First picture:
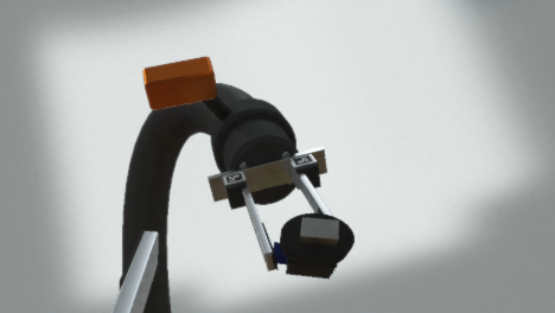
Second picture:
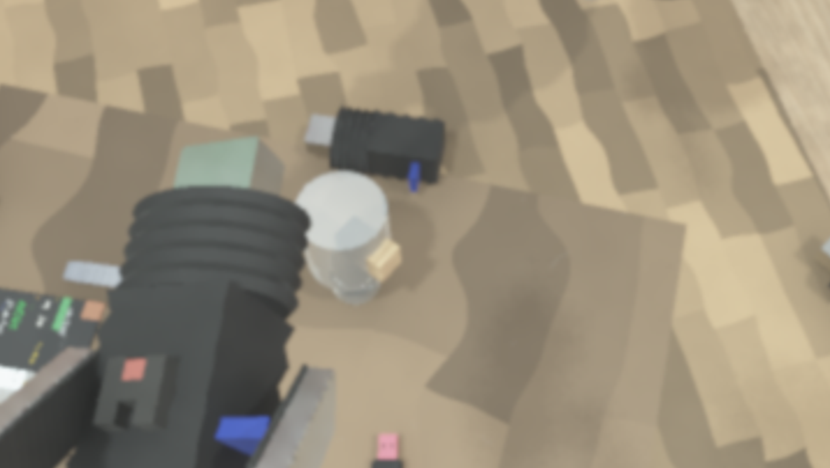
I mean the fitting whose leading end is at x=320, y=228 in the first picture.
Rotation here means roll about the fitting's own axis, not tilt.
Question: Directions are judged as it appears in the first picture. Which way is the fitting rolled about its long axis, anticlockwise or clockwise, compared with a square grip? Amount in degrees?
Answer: 21 degrees clockwise
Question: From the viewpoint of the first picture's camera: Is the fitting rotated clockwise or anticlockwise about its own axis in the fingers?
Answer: Clockwise
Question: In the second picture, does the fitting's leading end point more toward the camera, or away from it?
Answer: Away
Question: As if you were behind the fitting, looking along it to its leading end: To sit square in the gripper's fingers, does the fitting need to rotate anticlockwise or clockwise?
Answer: Clockwise
